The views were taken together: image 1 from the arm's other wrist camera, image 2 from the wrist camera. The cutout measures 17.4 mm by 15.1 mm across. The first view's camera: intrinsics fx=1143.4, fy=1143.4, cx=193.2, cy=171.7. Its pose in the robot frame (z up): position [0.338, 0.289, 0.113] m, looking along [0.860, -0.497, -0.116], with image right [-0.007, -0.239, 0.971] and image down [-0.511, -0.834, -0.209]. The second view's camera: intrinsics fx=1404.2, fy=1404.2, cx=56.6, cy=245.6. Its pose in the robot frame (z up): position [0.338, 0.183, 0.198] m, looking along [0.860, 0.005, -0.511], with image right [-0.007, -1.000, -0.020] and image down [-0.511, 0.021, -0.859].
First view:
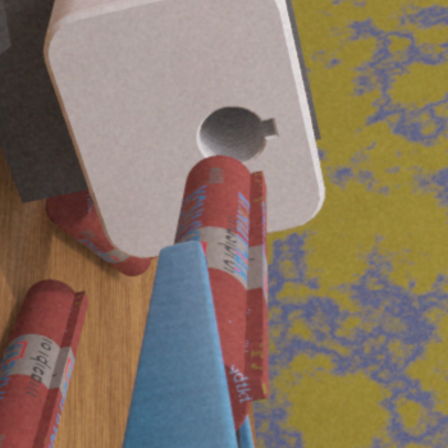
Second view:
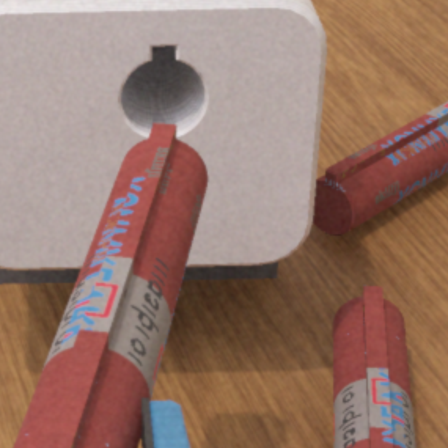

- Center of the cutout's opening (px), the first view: (232, 137)
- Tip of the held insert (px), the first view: (219, 187)
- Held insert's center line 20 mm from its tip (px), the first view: (216, 221)
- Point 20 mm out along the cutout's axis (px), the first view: (235, 182)
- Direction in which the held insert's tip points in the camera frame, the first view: [0.06, -0.31, 0.95]
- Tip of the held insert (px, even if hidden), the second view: (164, 175)
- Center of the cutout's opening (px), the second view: (163, 98)
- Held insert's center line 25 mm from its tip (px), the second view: (139, 253)
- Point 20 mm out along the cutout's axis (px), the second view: (172, 149)
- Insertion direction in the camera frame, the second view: [-0.01, -0.51, 0.86]
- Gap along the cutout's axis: 23.0 mm
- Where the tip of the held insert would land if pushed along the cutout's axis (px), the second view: (155, 115)
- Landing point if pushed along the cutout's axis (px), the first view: (217, 134)
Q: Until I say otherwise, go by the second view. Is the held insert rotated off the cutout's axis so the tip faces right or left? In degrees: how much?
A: Right, 12.8 deg
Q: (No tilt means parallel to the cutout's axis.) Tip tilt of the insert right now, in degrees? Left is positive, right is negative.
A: -12.8°
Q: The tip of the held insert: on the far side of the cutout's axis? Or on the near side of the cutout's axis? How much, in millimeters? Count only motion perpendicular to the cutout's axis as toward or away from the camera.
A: Far side, 2.9 mm
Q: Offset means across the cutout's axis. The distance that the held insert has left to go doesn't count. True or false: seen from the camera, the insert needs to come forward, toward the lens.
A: True
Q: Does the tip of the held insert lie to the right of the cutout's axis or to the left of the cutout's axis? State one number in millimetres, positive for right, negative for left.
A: -1.9
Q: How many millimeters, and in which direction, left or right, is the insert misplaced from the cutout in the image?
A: 1.9 mm, left
